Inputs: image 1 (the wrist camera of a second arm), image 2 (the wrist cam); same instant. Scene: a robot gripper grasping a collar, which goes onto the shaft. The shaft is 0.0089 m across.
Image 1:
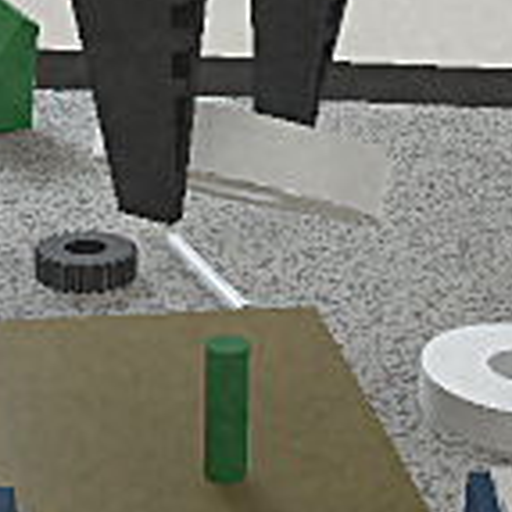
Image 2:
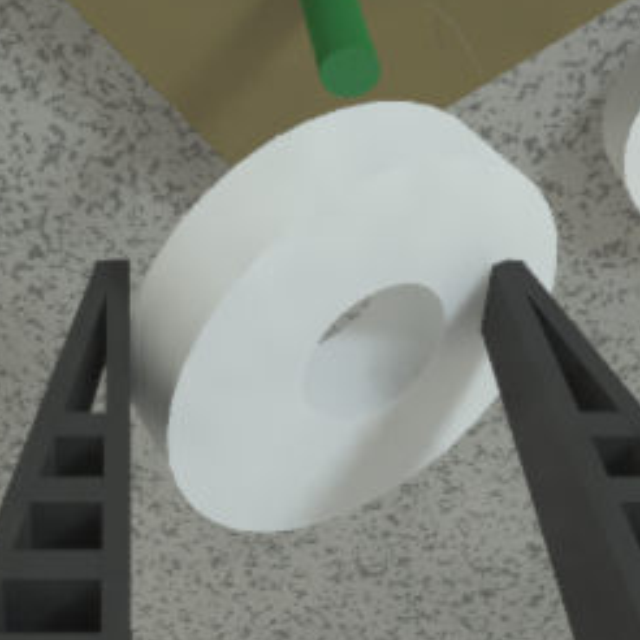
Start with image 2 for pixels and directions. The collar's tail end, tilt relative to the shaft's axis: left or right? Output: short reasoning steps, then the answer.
Leading end at (320, 286)
10 mm back along its center line: (370, 346)
If it were straight, that would be at (334, 354)
The difference has a component of 36.5 px right
At about 8.98 px/mm, that's 36.5 / 8.98 = 4.1 mm
Its tail end leans asin(4.1 / 10) = 24° that way, so its leading end points left
Answer: Right

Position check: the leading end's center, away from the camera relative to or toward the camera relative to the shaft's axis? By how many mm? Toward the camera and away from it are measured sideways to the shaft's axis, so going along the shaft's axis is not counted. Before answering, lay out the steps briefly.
Image 2: leading end at (320, 286), shaft at (350, 73)
Image 1: leading end at (236, 192), shaft at (227, 343)
Let g be the gap along the axis, d the offset away from image 2's camera, and s the offset to the right in image 2
s ≈ -10.4 mm
In image 2 it looks 23.3 mm out along the axis: 0.6 g + 0.8 d + 0.04 s = 23.3
In image 1 it looks 26.8 mm out along the axis: 0.91 g - 0.1 d + 0.41 s = 26.8
Solving: g = 34.5 mm, d = 3.7 mm
Answer: Away, 3.7 mm
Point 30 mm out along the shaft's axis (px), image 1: (231, 197)
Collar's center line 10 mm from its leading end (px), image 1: (248, 136)
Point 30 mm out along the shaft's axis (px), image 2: (393, 219)
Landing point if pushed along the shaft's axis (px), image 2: (284, 107)
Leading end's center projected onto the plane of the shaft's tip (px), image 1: (232, 368)
